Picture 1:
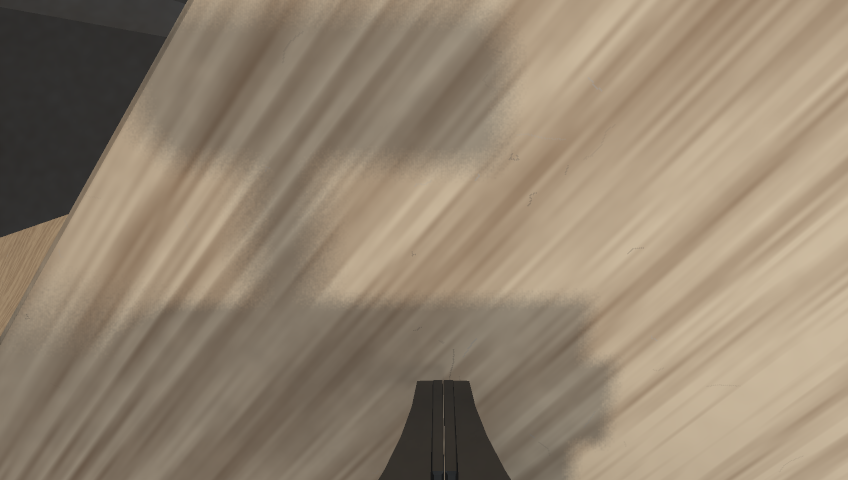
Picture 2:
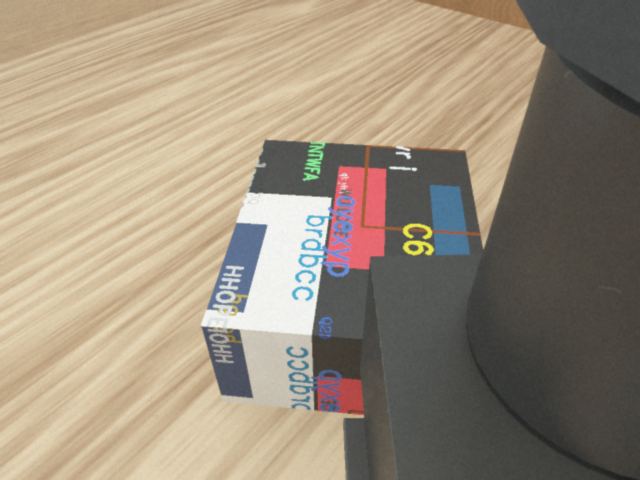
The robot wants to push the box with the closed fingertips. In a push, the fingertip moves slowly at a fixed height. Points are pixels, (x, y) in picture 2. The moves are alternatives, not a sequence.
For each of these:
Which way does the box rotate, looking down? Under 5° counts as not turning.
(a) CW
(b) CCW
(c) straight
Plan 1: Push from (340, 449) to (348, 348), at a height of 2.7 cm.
c
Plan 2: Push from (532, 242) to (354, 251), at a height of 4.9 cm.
a
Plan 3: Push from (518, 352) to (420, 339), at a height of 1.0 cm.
a
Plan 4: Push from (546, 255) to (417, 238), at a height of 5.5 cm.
c
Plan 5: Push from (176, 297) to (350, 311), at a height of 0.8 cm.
b
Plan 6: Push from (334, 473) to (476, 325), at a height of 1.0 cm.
b
